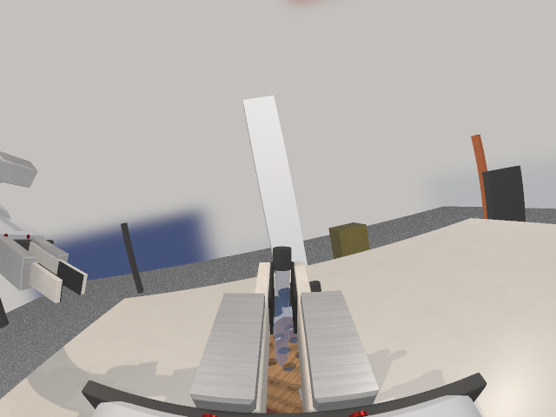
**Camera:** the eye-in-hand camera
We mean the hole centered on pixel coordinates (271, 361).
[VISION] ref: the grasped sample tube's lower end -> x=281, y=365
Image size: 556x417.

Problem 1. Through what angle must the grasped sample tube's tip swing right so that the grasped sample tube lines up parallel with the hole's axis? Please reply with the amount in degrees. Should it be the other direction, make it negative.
11
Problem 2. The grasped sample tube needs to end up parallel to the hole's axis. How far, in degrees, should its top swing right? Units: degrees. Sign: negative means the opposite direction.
-11
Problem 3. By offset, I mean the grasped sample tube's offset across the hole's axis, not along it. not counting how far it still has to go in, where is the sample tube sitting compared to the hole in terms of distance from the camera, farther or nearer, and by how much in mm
nearer, 14.2 mm
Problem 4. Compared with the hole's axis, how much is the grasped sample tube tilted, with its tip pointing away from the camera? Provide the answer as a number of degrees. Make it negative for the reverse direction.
2
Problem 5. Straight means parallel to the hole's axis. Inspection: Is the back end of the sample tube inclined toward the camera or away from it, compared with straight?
The back end is inclined 2° toward the camera.
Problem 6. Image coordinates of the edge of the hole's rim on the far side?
x=270, y=358
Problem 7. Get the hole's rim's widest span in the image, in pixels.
14
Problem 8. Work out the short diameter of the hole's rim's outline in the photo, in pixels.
8
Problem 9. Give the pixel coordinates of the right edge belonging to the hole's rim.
x=277, y=360
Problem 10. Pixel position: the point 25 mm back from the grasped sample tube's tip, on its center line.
x=281, y=333
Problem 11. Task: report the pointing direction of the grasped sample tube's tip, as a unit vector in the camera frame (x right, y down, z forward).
[0.00, 1.00, 0.07]
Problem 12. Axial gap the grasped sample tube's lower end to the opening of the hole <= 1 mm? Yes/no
no
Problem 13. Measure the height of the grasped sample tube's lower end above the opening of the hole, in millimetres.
5.3
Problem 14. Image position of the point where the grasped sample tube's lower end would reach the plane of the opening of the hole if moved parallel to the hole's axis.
x=283, y=371
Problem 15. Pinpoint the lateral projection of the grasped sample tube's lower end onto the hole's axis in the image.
x=269, y=356
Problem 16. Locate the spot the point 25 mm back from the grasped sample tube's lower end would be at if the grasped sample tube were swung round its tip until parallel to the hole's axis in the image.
x=273, y=333
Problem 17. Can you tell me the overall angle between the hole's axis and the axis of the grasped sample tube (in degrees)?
11
